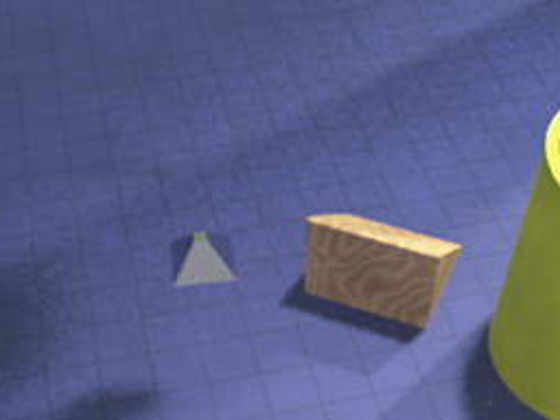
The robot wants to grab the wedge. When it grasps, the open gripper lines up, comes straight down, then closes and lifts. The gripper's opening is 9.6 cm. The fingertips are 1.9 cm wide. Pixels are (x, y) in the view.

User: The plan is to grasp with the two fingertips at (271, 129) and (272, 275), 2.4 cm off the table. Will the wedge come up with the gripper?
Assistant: No
